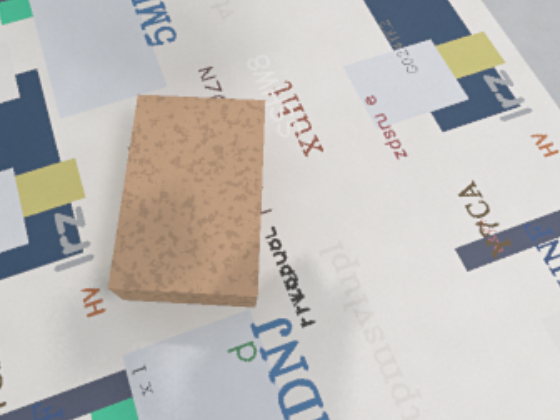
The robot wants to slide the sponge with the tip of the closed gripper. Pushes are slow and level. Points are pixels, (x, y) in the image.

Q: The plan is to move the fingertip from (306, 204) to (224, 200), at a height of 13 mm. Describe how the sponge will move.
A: It slides along with almost no turn.
